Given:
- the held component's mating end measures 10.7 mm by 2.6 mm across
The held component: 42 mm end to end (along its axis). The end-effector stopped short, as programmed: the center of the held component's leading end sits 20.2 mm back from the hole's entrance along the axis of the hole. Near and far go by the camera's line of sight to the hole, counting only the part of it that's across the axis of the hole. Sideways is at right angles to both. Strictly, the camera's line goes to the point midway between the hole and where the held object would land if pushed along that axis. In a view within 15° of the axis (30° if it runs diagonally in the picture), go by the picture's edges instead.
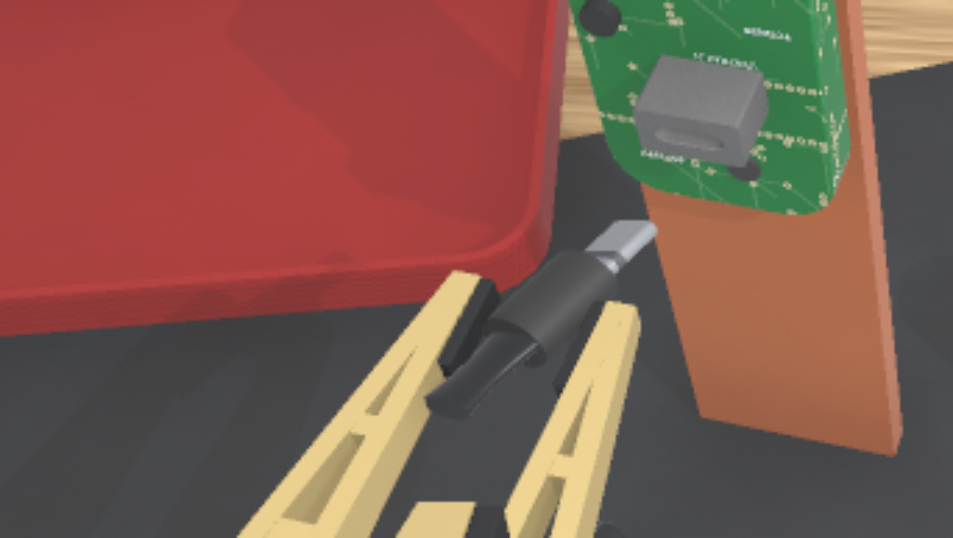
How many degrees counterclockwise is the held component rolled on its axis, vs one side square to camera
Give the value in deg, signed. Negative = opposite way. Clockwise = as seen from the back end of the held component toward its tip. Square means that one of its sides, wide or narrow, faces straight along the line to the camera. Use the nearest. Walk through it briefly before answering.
Across its tip, its midline runs from (632, 220) to (640, 232)
Square to the camera, that would run from (631, 221) to (642, 232)
So it's rolled about 24° clockwise
So: -24
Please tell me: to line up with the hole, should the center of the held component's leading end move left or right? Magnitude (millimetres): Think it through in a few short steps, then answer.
Tip at (636, 226), hole at (689, 138)
Gap along the axis ≈ 20.2 mm
Pushed straight in, it lands at (681, 133)
Its miss has a component of 9.6 px left
Scale that way ≈ 6.13 px/mm
Offset = 9.6 / 6.13 = 1.6 mm
So: 1.6 mm right
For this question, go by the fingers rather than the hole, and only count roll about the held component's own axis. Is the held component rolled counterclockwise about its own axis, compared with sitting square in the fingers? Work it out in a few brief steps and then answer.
Across its tip, its midline runs from (632, 220) to (640, 232)
Square in the fingers, that would run from (635, 221) to (638, 232)
So it's rolled about 31° counterclockwise
So: Yes
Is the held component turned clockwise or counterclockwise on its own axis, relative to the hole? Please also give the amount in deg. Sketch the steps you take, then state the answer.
Across its tip, its midline runs from (632, 220) to (640, 232)
Matched to the hole, that would run from (635, 221) to (637, 232)
So it's rolled about 31° counterclockwise
So: 31° counterclockwise
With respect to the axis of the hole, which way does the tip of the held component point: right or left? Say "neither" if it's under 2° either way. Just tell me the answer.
Right
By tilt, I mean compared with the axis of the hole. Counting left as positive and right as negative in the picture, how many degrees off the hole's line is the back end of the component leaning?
19°
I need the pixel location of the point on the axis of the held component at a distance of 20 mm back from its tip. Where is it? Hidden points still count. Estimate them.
(550, 308)
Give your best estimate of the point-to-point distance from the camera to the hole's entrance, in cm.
30.0 cm
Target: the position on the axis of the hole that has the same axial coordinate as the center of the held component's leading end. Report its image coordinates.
(645, 232)
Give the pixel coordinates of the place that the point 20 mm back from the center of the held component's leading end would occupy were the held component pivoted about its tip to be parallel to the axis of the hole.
(589, 327)
